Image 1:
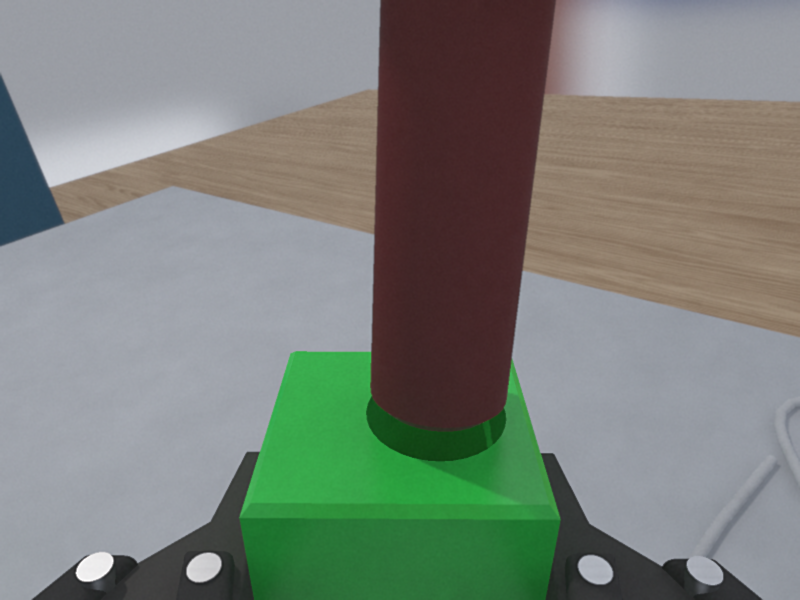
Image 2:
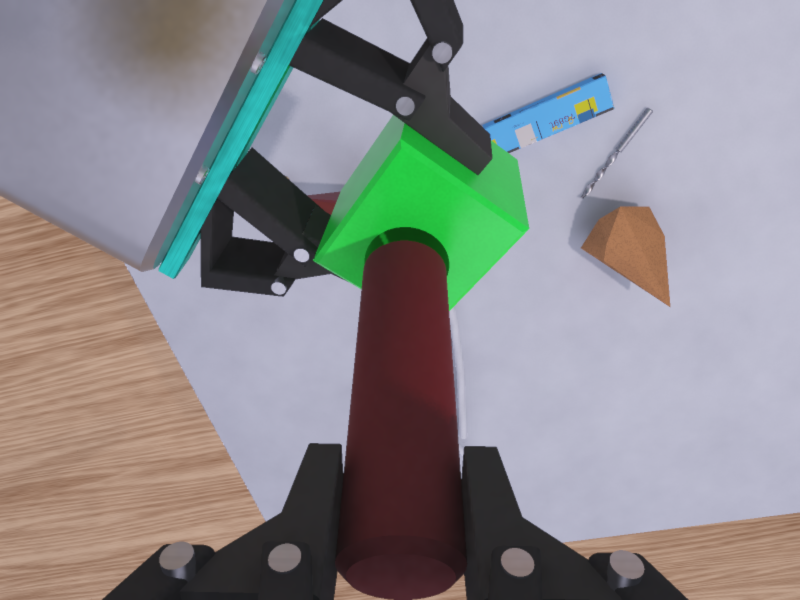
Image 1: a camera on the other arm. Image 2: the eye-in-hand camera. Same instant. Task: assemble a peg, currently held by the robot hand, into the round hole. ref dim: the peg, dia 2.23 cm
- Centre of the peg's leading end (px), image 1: (437,399)
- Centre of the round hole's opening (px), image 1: (435,411)
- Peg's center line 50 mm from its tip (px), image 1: (461,74)
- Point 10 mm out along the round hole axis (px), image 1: (437,361)
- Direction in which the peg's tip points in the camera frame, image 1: [-0.04, 0.93, 0.36]
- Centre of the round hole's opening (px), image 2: (406,264)
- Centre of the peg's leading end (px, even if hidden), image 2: (404,269)
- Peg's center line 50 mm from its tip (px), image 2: (402,423)
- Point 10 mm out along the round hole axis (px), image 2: (403,285)
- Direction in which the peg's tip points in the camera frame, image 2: [0.01, -0.67, 0.74]
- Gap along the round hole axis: 3 mm
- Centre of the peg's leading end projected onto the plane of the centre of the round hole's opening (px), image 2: (405,264)
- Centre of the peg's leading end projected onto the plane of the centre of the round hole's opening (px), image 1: (436,412)
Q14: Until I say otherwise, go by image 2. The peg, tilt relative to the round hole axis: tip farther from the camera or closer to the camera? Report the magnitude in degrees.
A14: Closer, 5 degrees
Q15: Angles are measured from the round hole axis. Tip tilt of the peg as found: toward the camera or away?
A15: As found, the tip is tilted 5° toward the camera.
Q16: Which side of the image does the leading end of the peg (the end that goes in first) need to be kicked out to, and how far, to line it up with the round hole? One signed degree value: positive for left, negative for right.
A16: -5°
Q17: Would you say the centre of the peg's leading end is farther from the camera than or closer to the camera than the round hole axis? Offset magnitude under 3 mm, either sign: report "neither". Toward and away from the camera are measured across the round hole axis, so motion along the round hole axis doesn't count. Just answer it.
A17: neither
